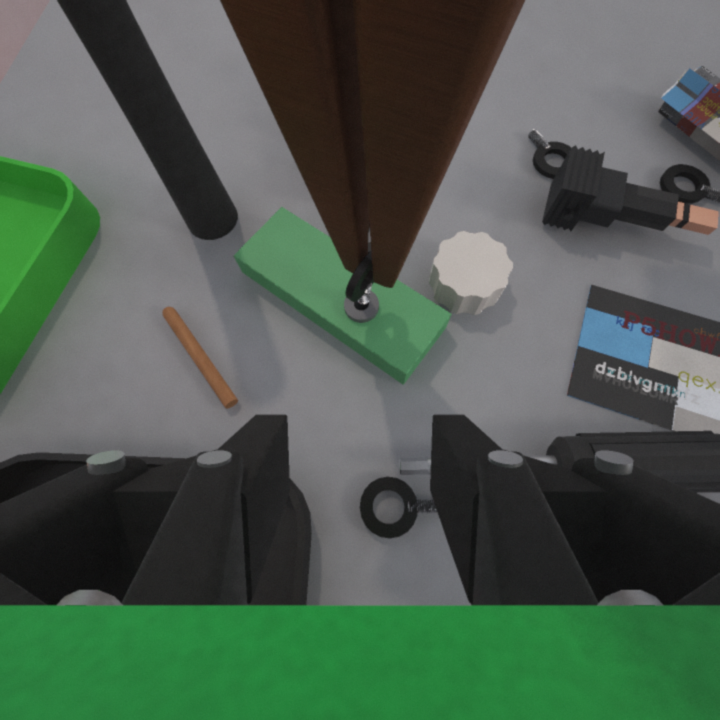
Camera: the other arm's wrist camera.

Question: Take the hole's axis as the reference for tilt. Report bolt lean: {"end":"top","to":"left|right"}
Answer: {"end":"top","to":"right"}

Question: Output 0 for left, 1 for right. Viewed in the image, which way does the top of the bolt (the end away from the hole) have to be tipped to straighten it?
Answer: 0

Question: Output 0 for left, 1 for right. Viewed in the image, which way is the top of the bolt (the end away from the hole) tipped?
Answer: 1

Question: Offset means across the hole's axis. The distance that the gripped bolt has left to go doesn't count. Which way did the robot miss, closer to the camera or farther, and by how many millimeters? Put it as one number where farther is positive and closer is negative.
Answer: +1 mm

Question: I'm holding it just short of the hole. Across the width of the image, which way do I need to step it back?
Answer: To the left.

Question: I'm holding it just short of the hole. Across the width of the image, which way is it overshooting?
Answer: To the right.

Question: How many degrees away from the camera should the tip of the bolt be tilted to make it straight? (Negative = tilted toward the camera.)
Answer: -3°

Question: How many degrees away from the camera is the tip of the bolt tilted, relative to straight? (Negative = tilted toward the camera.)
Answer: 3°

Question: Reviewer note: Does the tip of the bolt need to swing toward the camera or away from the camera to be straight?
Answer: The tip needs to swing 3° toward the camera.
